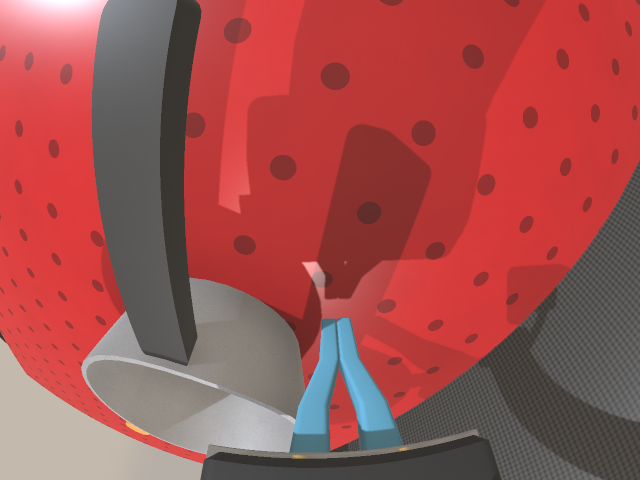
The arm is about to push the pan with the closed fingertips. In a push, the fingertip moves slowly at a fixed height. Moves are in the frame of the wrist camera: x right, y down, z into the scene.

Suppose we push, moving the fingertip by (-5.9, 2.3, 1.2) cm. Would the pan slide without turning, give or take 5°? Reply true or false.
true

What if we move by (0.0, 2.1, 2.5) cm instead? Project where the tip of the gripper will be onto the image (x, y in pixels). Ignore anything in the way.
(333, 343)

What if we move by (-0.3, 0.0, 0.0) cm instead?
(331, 325)

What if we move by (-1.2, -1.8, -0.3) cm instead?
(313, 295)

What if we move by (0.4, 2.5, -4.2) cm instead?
(348, 405)

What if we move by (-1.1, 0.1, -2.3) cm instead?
(316, 340)
